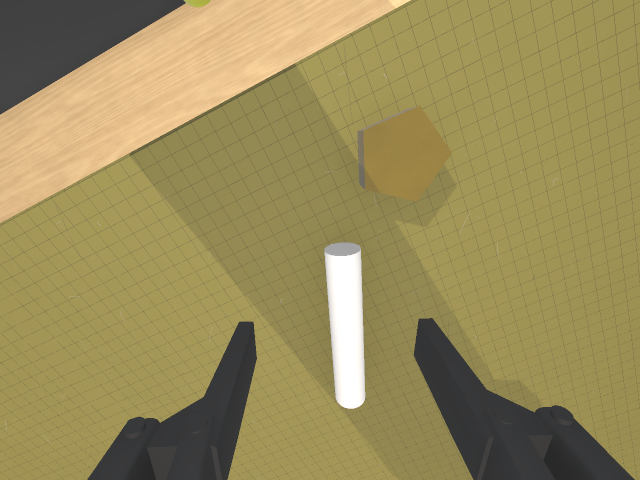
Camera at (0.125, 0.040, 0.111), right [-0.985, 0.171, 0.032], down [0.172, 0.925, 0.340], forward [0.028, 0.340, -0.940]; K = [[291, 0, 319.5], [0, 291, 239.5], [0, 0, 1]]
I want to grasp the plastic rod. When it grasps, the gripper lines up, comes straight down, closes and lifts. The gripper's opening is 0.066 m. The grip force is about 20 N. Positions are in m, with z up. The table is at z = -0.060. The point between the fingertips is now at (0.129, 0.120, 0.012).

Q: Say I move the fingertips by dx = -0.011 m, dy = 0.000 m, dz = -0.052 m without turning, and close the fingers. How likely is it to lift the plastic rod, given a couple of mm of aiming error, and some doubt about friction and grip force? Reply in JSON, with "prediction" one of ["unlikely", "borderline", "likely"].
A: {"prediction": "unlikely"}
